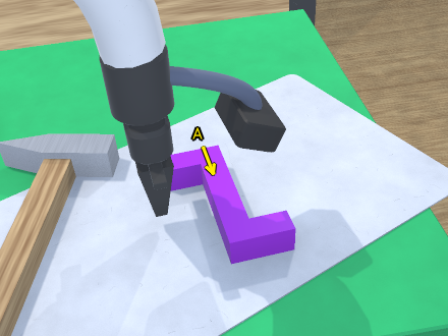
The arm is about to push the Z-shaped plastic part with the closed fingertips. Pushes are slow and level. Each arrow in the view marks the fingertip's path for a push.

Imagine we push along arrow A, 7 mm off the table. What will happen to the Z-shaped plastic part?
It slides along with almost no turn.
